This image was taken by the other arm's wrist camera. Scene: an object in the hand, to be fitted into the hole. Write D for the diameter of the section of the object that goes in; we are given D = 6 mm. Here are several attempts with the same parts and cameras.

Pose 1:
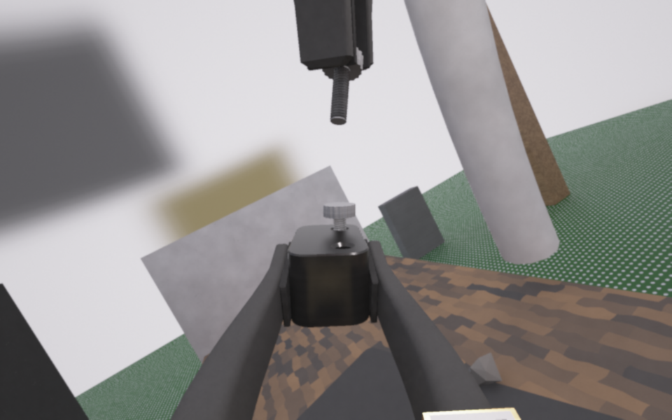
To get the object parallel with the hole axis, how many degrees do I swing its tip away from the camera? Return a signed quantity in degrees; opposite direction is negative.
18
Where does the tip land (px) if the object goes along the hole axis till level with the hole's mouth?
(341, 243)
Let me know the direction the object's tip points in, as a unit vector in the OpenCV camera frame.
[-0.07, 0.99, -0.15]

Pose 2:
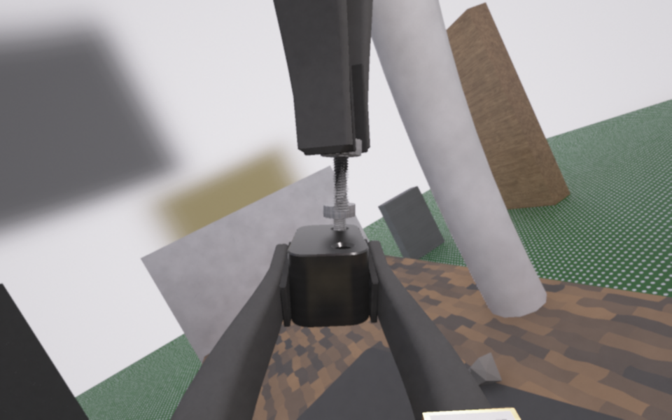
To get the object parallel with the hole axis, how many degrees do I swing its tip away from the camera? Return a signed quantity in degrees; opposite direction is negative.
5
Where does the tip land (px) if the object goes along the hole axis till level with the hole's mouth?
(341, 244)
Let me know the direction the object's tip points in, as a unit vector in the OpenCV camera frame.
[0.01, 1.00, 0.09]

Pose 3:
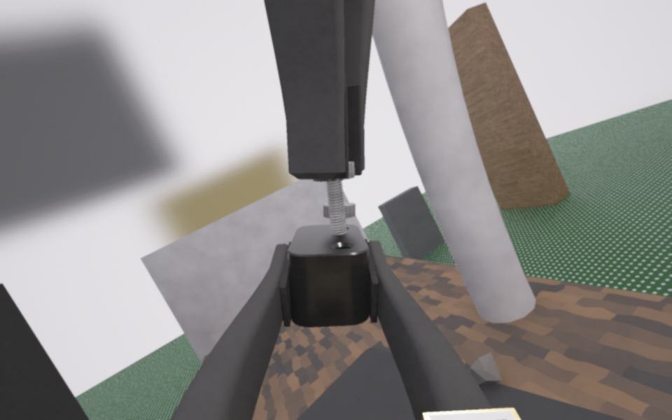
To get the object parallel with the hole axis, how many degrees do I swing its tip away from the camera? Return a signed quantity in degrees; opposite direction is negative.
-2
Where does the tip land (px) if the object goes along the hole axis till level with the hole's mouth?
(339, 245)
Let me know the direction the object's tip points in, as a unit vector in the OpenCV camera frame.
[0.09, 0.97, 0.21]

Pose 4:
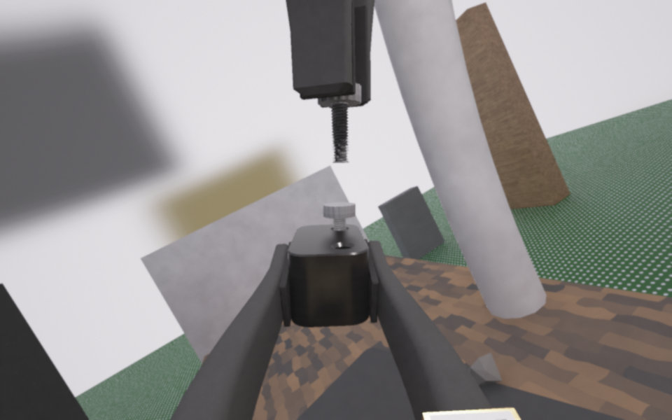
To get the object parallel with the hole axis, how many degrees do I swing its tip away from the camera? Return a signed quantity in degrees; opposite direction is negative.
0
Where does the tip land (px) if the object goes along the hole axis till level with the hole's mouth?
(343, 245)
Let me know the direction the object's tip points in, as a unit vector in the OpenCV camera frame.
[0.03, 0.99, 0.17]
